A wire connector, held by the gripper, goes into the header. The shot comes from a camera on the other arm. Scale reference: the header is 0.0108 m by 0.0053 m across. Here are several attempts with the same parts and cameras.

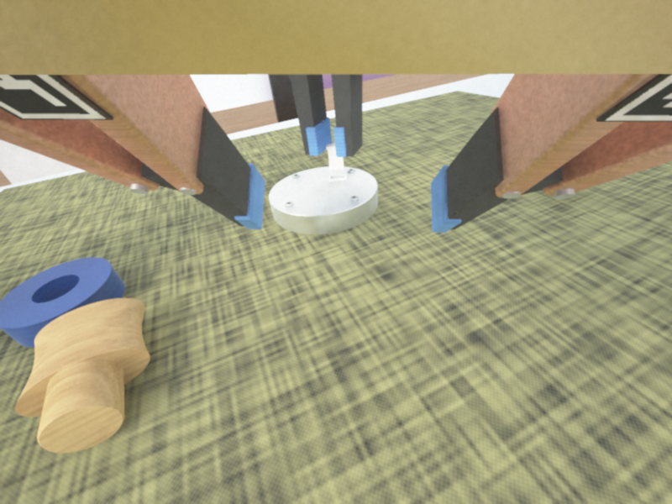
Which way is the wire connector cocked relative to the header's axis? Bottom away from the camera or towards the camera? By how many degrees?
0 degrees
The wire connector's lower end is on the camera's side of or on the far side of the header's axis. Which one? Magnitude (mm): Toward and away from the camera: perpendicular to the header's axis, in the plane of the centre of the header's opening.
0.1 mm to the camera's side
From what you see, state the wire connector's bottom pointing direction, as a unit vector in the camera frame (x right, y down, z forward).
[0.10, 0.79, 0.61]

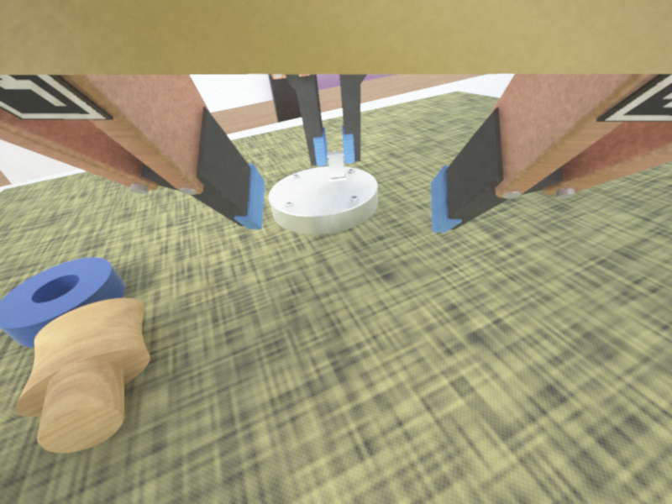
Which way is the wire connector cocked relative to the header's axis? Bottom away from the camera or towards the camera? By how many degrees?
0 degrees
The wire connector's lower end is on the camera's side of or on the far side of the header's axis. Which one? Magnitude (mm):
0.0 mm
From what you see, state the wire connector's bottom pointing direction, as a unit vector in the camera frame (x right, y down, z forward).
[0.10, 0.79, 0.61]

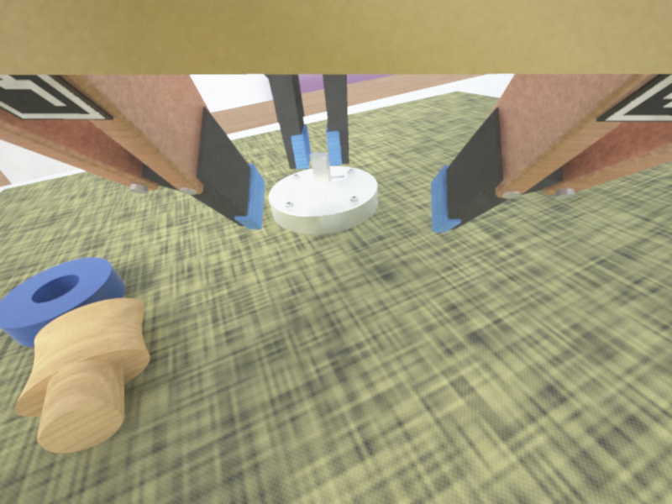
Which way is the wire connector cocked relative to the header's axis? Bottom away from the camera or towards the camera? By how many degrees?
2 degrees towards
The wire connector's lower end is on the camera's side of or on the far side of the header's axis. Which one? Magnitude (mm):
32.2 mm to the camera's side
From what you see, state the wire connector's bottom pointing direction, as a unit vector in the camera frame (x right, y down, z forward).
[0.10, 0.81, 0.59]
